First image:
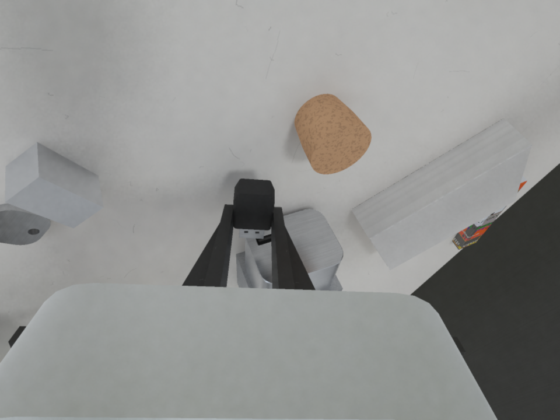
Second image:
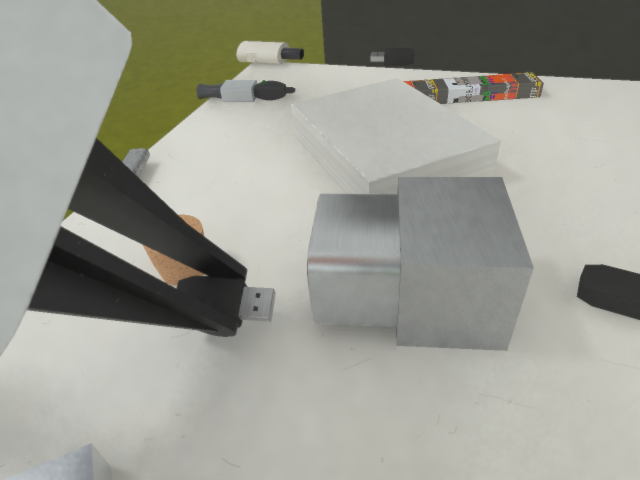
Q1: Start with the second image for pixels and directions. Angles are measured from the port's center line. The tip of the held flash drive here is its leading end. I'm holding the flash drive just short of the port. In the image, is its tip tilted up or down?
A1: Down
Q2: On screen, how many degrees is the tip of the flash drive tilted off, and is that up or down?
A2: 2°, down
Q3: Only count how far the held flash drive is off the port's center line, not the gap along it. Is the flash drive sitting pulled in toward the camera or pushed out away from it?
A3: Pulled in toward the camera, 9.4 mm.
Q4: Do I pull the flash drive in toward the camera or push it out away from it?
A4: Push it out away from the camera, 9.4 mm.
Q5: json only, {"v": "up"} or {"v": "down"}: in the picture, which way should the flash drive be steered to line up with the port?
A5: {"v": "up"}
